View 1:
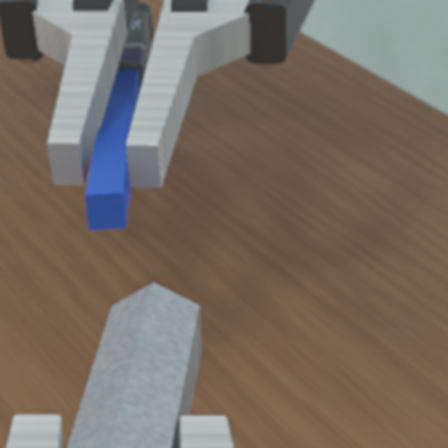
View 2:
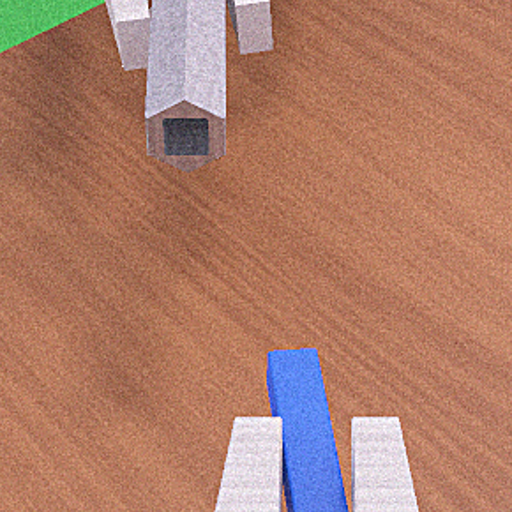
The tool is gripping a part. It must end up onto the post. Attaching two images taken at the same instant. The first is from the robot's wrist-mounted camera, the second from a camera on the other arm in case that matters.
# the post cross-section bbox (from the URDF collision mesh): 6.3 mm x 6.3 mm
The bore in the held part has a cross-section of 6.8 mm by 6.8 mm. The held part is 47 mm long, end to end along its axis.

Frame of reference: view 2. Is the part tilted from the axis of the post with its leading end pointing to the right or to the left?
left

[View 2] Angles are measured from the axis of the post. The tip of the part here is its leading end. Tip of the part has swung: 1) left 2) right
1

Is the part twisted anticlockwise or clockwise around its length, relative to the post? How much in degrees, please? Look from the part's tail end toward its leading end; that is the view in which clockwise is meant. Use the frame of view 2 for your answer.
clockwise, 0.5°

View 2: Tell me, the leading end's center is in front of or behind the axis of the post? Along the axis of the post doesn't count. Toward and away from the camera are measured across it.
in front

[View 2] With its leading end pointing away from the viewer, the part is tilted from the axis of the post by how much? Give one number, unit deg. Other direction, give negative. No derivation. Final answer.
-0.8
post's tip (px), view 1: (105, 211)
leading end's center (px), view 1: (157, 327)
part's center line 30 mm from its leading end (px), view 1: (128, 443)
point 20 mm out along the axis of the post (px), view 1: (98, 261)
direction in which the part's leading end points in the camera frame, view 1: [0.13, -0.51, 0.85]
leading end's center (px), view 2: (186, 137)
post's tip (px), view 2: (291, 367)
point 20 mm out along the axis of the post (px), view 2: (273, 266)
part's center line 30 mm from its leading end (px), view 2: (188, 28)
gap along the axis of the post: 47.9 mm
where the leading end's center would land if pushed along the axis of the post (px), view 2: (214, 360)
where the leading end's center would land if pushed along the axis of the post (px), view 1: (164, 196)

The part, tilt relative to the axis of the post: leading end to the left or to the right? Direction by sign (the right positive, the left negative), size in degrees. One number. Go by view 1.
+5.0
